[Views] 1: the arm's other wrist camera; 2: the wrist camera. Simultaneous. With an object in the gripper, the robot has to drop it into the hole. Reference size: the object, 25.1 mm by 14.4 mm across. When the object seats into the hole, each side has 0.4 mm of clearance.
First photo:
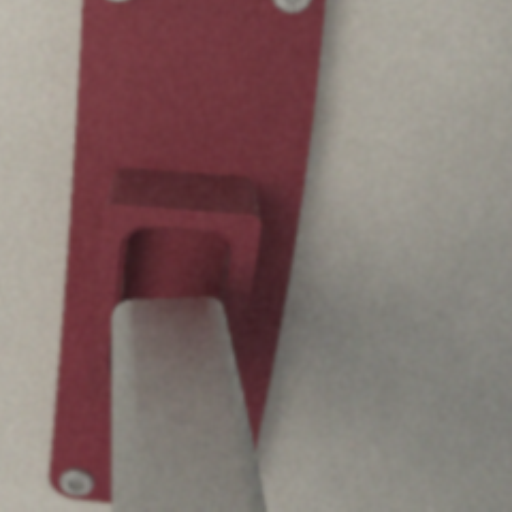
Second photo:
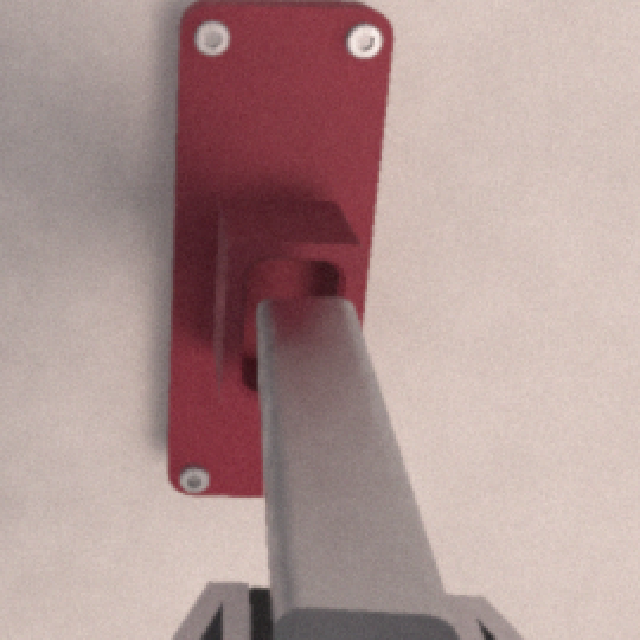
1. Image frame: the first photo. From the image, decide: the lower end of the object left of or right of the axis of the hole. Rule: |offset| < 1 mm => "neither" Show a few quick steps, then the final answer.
Leading end at [166, 376], hole at [170, 313]
Gap along the axis ≈ 13.7 mm
Pushed straight in, it lands at [169, 326]
Its miss has a component of 0.4 px left
Scale that way ≈ 6.81 px/mm
Offset = 0.4 / 6.81 = 0.1 mm
Final answer: neither
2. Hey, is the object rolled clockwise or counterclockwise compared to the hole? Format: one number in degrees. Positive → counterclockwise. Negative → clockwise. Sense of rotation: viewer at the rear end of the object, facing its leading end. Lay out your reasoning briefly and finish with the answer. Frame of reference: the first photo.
Across its leading end, its midline runs from [112, 378] to [219, 374]
Matched to the hole, that would run from [112, 374] to [219, 377]
So it's rolled about 5° counterclockwise
Final answer: 5
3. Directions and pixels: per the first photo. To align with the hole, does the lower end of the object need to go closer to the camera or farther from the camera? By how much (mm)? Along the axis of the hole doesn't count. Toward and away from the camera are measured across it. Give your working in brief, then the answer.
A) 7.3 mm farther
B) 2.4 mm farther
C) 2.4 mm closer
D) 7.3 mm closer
The first photo: leading end at [166, 376], hole at [170, 313]
The second photo: leading end at [307, 374], hole at [290, 331]
Let g be the gap along the axis, d the offset away from the first photo's camera, and s the offset to the right in the first photo
s ≈ -0.1 mm
In the first photo it looks 8.7 mm out along the axis: 0.48 g + 0.88 d = 8.7
In the second photo it looks 6.3 mm out along the axis: 0.59 g - 0.78 d - 0.2 s = 6.3
Solving: g = 13.8 mm, d = 2.4 mm
Final answer: C
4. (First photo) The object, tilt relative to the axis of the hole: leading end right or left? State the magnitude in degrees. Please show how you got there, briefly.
Leading end at [166, 376]
20 mm back along its center line: [175, 477]
If it were straight, that would be at [158, 469]
The difference has a component of 18.1 px right
At about 8.8 px/mm, that's 18.1 / 8.8 = 2.1 mm
Its rear end leans asin(2.1 / 20) = 6° that way, so its leading end points left
Final answer: 6° left
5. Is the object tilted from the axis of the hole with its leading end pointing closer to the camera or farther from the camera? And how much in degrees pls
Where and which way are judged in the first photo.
4° closer
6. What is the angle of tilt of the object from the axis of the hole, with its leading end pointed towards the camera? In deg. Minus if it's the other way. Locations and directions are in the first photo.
4
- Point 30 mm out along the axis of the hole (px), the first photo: [162, 434]
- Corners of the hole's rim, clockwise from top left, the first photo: [127, 229], [234, 237], [210, 389], [111, 380]
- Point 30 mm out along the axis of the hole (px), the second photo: [332, 476]
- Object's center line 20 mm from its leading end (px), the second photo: [324, 476]
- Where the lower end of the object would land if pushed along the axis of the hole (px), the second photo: [290, 319]
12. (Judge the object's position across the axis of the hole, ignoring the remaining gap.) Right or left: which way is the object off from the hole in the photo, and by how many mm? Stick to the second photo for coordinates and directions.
Right, 0.7 mm
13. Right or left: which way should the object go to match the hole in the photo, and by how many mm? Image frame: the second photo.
Left, 0.7 mm
